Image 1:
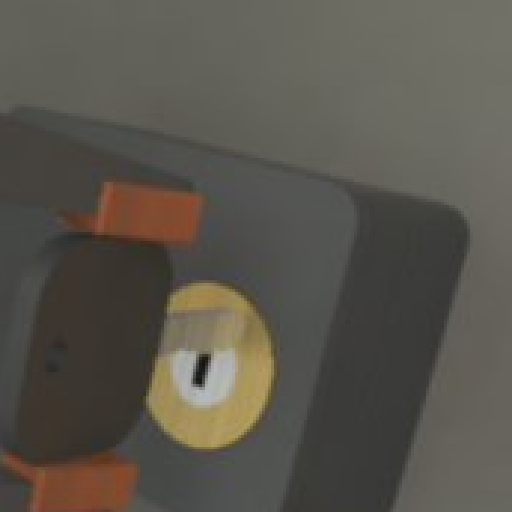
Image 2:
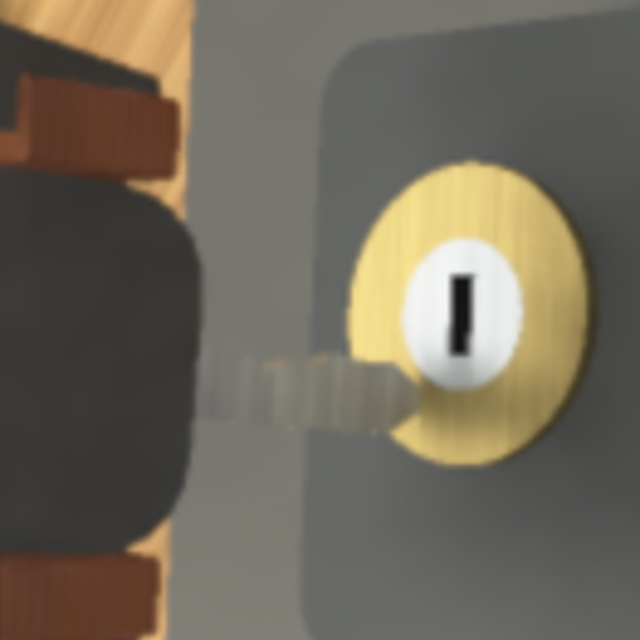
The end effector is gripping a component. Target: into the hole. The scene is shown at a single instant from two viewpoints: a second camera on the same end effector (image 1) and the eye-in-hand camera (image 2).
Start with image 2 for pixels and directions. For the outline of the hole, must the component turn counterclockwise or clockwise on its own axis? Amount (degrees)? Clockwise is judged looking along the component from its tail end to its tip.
0°

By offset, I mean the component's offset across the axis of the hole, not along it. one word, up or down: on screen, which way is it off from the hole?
down

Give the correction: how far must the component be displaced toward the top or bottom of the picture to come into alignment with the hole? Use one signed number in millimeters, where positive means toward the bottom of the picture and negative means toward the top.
-7.1 mm

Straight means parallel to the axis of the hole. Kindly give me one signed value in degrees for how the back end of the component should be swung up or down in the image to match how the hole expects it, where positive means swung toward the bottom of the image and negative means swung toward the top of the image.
+3°

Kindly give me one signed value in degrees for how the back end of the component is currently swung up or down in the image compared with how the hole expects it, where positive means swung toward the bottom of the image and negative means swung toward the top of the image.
-3°

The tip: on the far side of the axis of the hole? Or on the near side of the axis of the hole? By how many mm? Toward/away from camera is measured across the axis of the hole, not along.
Far side, 4.3 mm

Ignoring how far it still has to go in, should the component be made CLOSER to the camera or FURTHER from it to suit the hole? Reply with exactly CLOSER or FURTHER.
CLOSER

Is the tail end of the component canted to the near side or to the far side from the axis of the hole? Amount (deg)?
Far side, 8°

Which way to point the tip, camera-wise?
Away from the camera.

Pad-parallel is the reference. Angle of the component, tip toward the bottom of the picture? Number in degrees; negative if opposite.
3
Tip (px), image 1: (237, 327)
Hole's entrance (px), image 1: (203, 365)
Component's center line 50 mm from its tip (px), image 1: (15, 356)
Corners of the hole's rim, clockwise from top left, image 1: (201, 341), (215, 346), (204, 389), (191, 384)
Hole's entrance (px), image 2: (461, 314)
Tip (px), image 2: (412, 399)
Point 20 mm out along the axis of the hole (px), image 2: (283, 301)
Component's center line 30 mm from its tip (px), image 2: (102, 369)
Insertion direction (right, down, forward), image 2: [0.80, 0.04, 0.60]
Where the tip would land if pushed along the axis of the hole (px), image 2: (415, 400)
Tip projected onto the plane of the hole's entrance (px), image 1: (238, 327)

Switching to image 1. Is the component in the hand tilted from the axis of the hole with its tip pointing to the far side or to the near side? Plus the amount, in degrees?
Far side, 7°

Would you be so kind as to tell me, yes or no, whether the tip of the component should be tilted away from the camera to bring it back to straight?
No
